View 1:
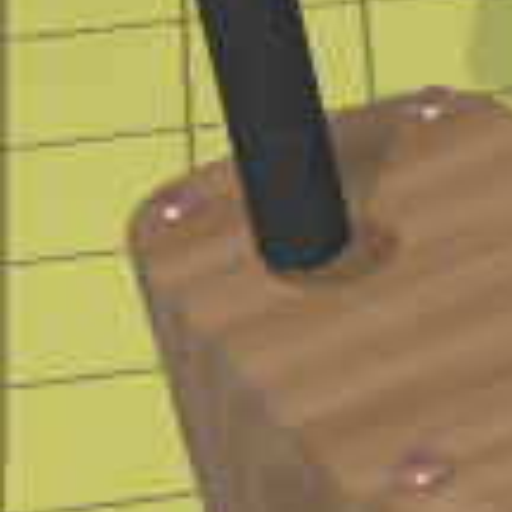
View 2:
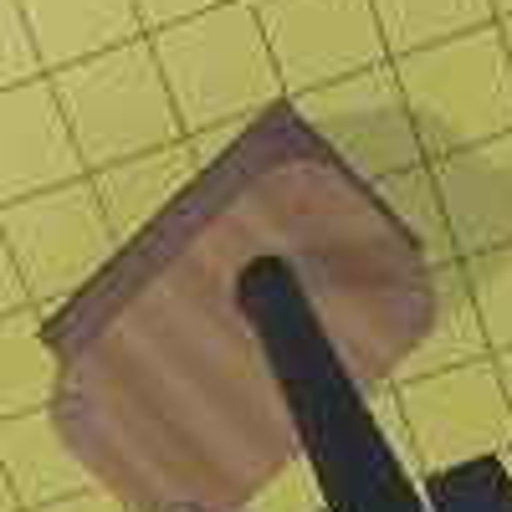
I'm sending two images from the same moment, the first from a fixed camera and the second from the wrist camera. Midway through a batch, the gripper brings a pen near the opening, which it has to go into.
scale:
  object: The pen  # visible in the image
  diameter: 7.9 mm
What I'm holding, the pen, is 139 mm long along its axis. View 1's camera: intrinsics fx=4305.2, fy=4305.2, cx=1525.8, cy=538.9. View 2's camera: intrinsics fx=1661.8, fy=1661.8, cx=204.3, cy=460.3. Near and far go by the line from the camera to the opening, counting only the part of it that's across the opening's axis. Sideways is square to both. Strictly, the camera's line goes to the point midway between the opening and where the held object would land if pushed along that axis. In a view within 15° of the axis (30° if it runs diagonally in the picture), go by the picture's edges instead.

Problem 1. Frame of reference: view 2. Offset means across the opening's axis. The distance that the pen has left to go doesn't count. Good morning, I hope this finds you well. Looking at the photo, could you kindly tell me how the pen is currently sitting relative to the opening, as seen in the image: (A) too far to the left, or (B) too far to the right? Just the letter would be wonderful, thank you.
A
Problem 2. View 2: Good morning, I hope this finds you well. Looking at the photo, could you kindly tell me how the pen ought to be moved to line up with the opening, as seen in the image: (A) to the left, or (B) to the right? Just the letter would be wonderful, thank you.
B
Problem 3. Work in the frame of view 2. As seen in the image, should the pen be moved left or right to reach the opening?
Right
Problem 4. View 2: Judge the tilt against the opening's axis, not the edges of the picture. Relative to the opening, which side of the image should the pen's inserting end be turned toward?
Right
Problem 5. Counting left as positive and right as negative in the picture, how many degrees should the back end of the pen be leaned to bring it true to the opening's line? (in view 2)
2°
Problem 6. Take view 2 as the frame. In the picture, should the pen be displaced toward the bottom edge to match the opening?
Yes
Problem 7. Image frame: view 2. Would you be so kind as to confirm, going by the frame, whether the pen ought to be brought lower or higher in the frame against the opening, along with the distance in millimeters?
Lower, 1.9 mm
